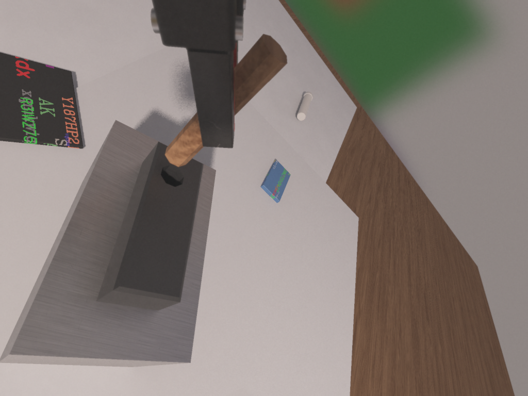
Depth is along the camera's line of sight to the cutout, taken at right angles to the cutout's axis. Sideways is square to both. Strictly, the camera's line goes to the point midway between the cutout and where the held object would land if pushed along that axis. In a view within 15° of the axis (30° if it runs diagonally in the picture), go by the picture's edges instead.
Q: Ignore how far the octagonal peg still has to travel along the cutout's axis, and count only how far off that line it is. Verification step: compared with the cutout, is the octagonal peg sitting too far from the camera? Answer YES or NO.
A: YES
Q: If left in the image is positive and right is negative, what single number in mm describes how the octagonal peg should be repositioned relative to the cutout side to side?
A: -5 mm
